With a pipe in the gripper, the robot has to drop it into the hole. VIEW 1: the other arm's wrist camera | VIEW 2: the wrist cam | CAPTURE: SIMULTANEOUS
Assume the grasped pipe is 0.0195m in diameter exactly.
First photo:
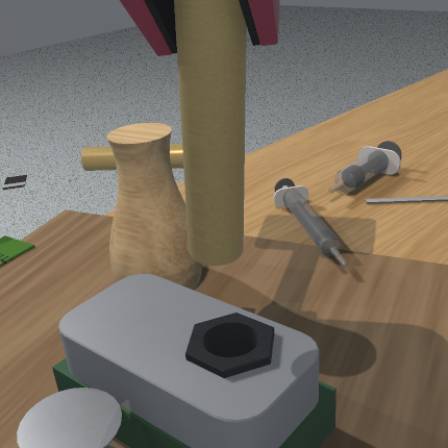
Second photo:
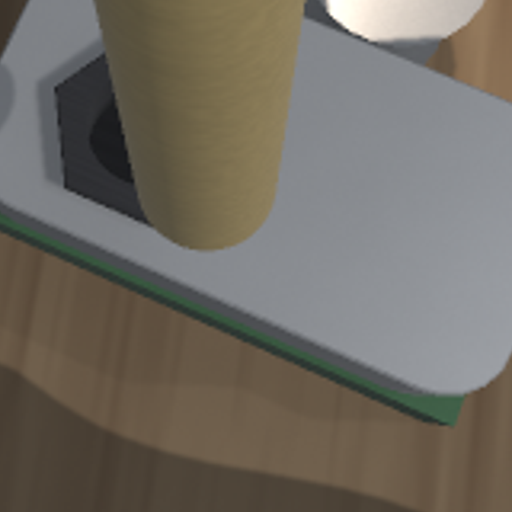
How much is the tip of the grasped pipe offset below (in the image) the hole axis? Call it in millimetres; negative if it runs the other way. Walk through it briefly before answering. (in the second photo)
Tip at (206, 183), hole at (146, 126)
Gap along the axis ≈ 28.6 mm
Pushed straight in, it lands at (190, 212)
Its miss has a component of 85.4 px toward the bottom of the picture
Scale that way ≈ 5.91 px/mm
Offset = 85.4 / 5.91 = 14.5 mm
Answer: +14.5
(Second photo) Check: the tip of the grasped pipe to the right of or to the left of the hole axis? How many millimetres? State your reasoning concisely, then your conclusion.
Tip at (206, 183), hole at (146, 126)
Gap along the axis ≈ 28.6 mm
Pushed straight in, it lands at (190, 212)
Its miss has a component of 42.2 px to the right
Scale that way ≈ 6.0 px/mm
Offset = 42.2 / 6.0 = 7.0 mm
Answer: Right, 7.0 mm
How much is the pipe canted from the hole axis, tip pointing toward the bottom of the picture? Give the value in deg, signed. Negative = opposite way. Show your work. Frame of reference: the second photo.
Tip at (206, 183)
50 mm back along its center line: (200, 30)
If it were straight, that would be at (252, 98)
The difference has a component of 69.9 px toward the top of the picture
At about 9.75 px/mm, that's 69.9 / 9.75 = 7.2 mm
Its upper end leans asin(7.2 / 50) = 8° that way, so its tip points toward the bottom of the picture
Answer: +8
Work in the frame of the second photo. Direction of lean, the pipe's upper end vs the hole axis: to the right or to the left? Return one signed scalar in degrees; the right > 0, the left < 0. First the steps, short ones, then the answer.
Tip at (206, 183)
50 mm back along its center line: (200, 30)
If it were straight, that would be at (252, 98)
The difference has a component of 49.4 px to the left
At about 10.12 px/mm, that's 49.4 / 10.12 = 4.9 mm
Its upper end leans asin(4.9 / 50) = 6° that way, so its tip points to the right
Answer: -6
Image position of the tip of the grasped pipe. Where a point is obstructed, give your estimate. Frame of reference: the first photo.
(215, 248)
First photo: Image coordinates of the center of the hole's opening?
(230, 339)
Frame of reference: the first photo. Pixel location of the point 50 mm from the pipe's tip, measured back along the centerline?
(213, 119)
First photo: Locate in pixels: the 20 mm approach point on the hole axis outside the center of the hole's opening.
(226, 292)
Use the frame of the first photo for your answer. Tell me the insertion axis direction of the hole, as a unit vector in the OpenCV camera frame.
[0.09, 0.87, 0.48]
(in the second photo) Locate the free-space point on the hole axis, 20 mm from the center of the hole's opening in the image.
(152, 98)
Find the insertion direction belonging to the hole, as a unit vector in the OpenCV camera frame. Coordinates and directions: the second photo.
[0.01, 0.25, 0.97]
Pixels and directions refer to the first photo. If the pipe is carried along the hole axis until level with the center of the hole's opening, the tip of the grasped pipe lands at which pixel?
(221, 314)
